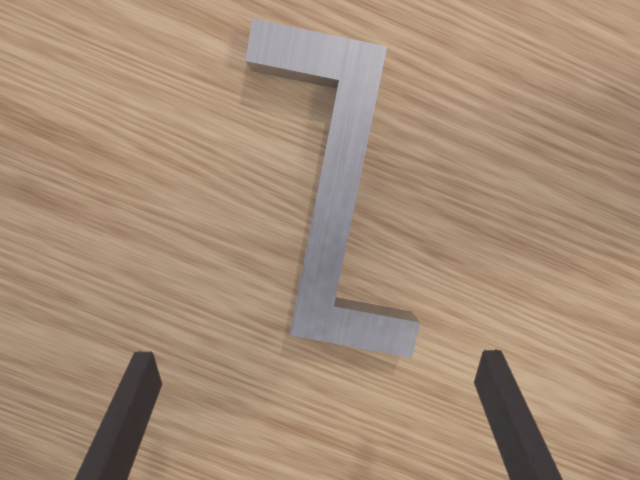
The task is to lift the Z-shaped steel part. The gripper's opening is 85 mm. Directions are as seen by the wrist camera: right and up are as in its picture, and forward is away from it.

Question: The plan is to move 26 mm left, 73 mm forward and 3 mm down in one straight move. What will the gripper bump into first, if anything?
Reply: The Z-shaped steel part

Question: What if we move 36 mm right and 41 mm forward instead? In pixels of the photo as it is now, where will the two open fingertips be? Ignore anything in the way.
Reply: [299, 332] and [534, 331]

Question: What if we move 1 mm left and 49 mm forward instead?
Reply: [205, 328] and [428, 327]
